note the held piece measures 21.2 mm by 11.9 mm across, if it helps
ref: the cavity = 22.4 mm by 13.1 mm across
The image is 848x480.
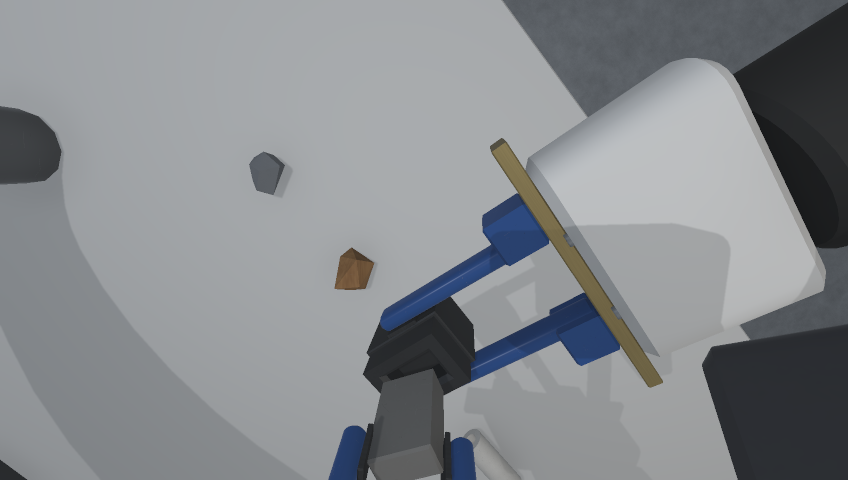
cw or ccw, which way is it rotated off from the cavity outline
cw
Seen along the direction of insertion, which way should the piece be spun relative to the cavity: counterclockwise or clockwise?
It should be spun counterclockwise.
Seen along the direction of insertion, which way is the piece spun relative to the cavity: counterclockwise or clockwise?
It's spun clockwise.
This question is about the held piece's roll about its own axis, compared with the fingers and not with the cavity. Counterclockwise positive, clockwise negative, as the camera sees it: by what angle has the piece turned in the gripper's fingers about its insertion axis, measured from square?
27°
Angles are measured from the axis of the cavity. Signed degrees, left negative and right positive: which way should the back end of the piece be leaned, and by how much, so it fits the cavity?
-3°
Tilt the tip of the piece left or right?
Right
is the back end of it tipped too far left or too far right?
right
